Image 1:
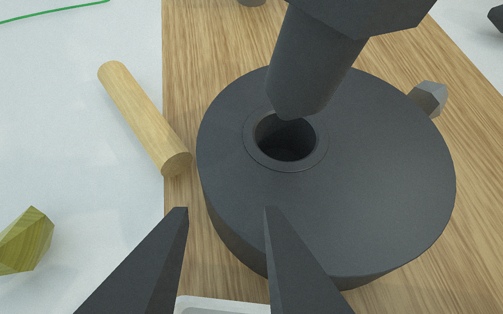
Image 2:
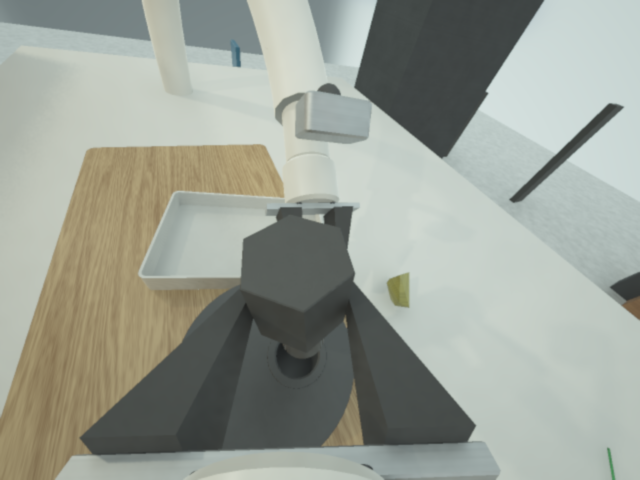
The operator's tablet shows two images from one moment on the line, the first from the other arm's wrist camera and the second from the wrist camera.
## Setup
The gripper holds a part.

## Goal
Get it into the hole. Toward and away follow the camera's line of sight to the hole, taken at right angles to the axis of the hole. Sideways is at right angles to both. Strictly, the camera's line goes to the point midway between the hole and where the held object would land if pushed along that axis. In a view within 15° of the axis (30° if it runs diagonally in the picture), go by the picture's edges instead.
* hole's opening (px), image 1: (285, 133)
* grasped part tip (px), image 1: (284, 113)
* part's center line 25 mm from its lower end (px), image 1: (301, 78)
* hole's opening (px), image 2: (297, 353)
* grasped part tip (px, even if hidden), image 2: (303, 343)
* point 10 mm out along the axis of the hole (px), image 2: (299, 349)
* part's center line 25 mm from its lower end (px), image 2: (302, 332)
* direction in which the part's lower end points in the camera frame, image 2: [-0.02, 0.67, 0.74]
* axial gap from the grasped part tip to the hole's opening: 19.1 mm
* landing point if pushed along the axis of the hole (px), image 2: (300, 350)
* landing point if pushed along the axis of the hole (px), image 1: (280, 135)
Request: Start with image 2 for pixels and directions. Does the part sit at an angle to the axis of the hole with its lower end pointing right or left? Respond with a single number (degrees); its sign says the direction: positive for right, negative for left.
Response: +9.4
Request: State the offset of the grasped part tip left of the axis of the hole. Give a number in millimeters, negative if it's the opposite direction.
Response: -1.6
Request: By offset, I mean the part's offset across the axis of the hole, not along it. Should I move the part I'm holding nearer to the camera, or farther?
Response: I should move it nearer.
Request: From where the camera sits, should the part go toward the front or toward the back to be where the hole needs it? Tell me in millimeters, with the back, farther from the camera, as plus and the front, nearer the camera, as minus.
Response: -3.0 mm
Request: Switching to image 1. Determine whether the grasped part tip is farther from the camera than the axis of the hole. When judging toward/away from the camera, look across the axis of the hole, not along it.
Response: no
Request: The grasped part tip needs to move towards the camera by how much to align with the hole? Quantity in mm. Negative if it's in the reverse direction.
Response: -2.1
